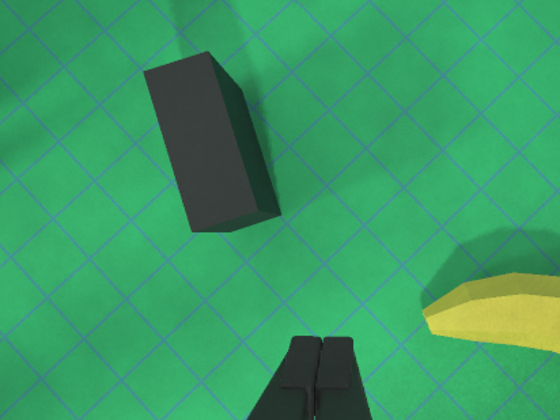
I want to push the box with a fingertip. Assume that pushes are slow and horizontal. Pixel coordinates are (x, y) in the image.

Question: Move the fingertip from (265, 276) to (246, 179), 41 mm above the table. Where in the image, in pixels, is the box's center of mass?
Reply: (220, 151)

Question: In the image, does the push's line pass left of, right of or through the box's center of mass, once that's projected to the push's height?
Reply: Right of it

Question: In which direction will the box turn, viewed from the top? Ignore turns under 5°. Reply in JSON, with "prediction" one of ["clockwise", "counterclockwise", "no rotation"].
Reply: {"prediction": "counterclockwise"}
